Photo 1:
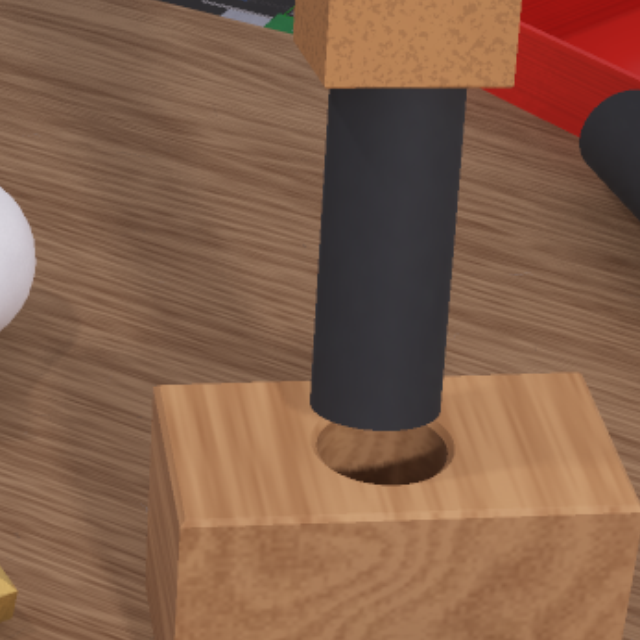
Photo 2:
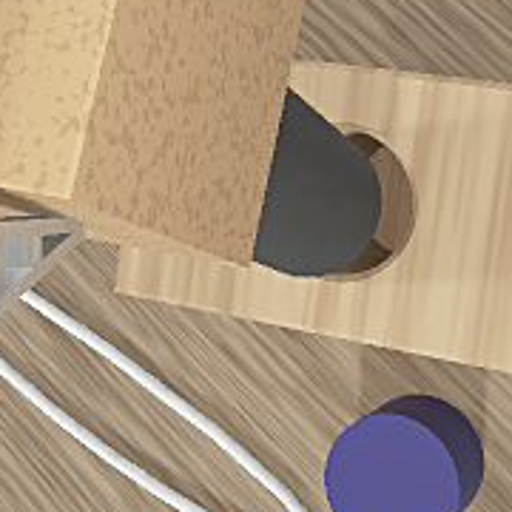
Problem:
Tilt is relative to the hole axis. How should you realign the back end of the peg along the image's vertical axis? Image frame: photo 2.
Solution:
Tilt it down
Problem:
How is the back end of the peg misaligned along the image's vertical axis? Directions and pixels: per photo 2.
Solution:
Tilted up
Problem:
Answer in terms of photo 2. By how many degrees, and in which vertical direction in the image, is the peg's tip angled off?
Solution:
11° down
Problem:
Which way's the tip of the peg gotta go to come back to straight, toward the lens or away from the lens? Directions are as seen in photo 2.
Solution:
Toward
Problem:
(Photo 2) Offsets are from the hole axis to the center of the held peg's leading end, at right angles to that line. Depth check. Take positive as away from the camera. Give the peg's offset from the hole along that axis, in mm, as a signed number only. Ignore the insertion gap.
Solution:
+2.9
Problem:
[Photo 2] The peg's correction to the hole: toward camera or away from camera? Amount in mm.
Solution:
Toward camera, 2.9 mm.
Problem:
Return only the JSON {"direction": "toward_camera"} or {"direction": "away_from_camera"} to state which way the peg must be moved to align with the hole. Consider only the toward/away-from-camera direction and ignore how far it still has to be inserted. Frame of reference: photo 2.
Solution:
{"direction": "toward_camera"}
